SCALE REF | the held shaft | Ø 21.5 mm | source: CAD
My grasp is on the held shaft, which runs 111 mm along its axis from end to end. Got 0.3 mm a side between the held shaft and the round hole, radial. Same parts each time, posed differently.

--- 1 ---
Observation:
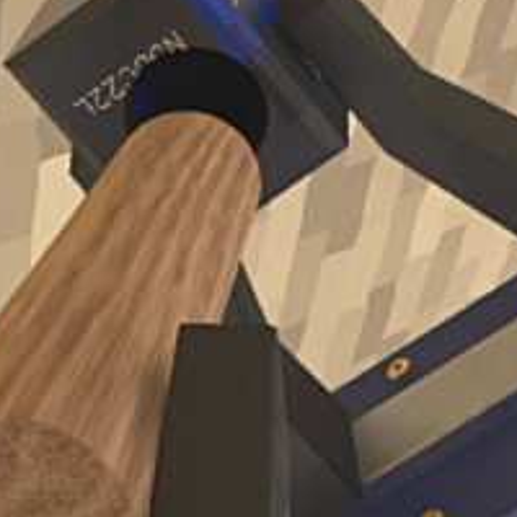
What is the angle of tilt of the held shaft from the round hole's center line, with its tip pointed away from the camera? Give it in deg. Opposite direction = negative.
8
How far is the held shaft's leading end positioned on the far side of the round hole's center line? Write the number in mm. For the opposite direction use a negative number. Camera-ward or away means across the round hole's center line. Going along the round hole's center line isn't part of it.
5.4
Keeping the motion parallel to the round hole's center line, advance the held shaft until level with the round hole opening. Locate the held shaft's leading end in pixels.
(196, 149)

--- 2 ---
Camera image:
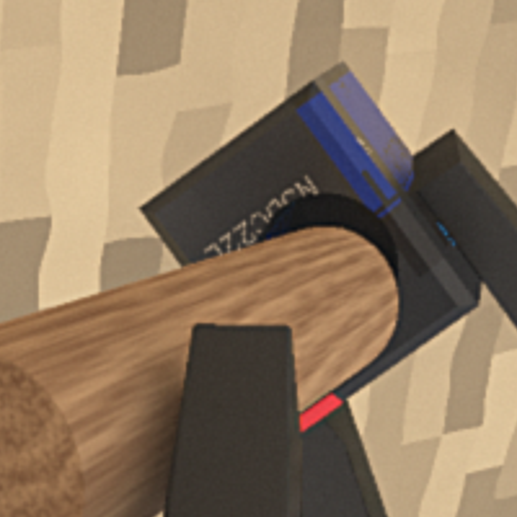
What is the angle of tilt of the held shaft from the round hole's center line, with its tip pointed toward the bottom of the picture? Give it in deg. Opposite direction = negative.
6
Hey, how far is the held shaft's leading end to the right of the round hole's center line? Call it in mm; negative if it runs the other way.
1.3
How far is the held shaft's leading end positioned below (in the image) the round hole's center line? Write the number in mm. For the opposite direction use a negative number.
3.1
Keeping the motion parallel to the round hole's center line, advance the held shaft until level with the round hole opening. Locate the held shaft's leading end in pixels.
(334, 286)

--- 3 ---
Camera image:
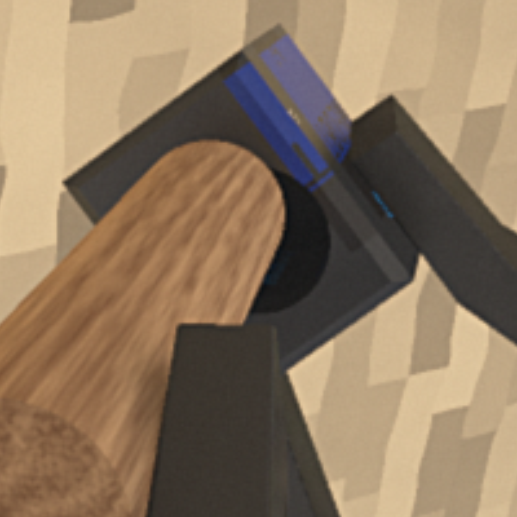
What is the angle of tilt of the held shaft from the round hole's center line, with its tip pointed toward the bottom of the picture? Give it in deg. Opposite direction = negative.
0
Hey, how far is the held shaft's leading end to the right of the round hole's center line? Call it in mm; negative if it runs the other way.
-6.4
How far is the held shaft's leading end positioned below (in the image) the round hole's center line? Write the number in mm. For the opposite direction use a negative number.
-4.1
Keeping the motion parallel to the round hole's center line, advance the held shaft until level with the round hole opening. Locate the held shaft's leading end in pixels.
(211, 212)

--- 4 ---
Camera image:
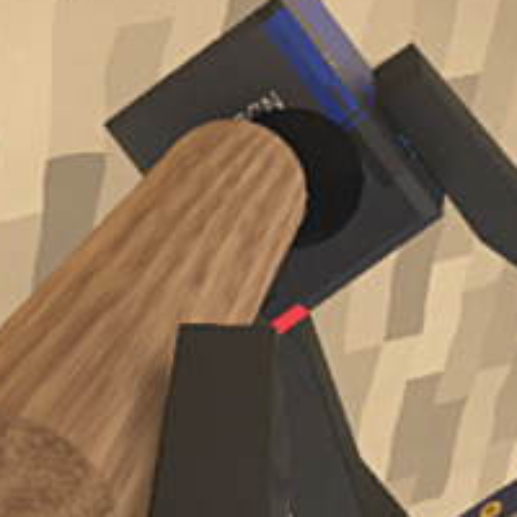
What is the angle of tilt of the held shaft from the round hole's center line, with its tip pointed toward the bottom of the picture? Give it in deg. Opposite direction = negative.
-2
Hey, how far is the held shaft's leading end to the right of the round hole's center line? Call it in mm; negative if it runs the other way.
-7.4
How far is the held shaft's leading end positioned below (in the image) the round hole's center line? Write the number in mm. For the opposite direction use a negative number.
-0.2
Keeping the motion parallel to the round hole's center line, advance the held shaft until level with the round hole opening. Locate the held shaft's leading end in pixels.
(242, 176)

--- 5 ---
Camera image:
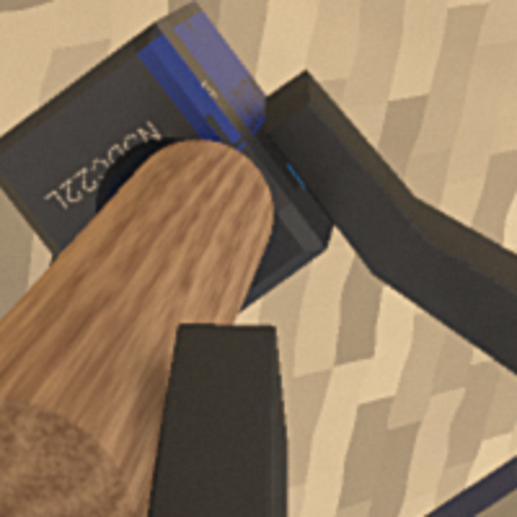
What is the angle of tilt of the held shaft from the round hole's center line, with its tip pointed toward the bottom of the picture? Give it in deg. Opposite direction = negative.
0
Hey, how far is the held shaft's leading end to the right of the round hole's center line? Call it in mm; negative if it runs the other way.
4.9
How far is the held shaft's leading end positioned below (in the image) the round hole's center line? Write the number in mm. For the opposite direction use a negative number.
-0.4
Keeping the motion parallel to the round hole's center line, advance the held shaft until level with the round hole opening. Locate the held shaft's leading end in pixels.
(202, 208)
